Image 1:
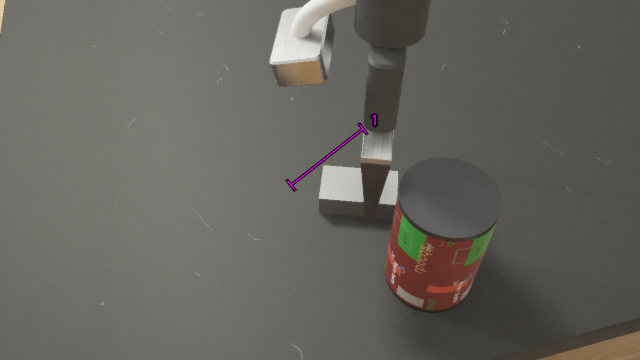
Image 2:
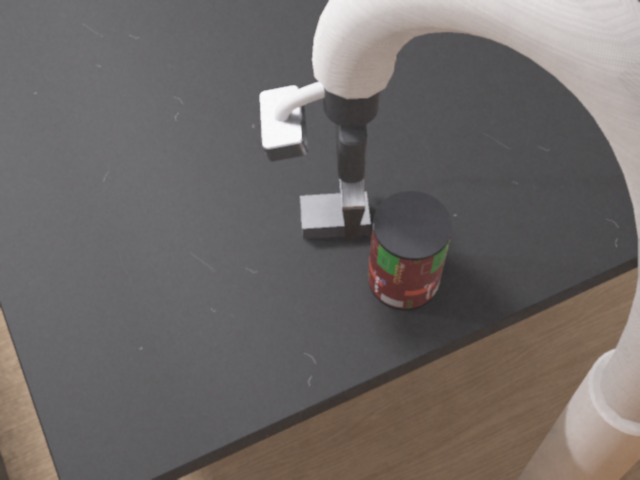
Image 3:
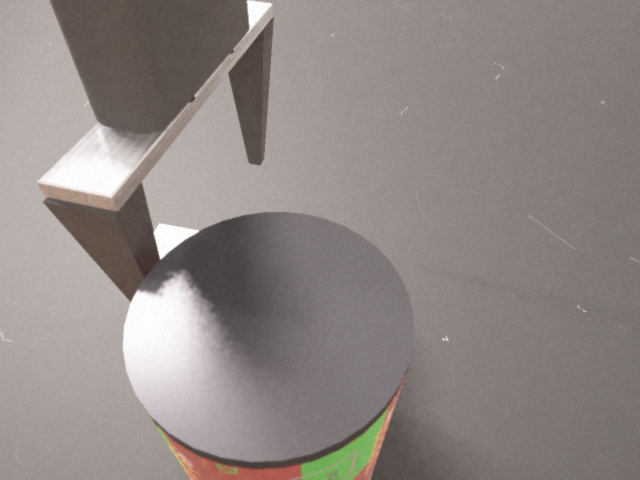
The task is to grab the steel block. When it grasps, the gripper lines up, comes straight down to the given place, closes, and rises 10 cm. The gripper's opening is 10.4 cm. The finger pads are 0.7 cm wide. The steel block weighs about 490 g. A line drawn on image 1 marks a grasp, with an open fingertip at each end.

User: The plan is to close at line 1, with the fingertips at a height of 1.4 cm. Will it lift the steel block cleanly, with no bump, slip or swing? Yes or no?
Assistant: No
